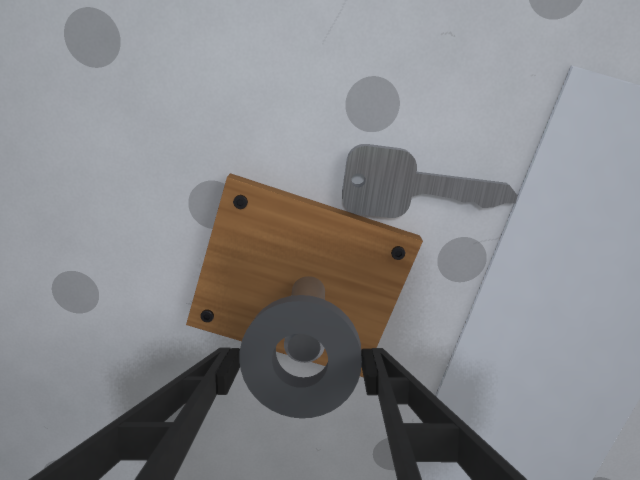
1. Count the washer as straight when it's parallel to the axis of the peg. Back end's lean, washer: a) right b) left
b
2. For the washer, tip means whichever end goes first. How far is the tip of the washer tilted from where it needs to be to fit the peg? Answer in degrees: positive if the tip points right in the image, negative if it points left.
+4.4°
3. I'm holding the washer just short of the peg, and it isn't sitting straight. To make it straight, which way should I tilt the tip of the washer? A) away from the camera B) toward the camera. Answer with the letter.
B
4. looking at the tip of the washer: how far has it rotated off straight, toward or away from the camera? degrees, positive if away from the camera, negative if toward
+10.9°
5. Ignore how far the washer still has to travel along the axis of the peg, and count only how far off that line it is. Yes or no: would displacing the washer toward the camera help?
No
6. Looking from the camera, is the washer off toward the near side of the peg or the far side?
Near side
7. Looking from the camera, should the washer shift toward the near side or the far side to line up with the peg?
Far side
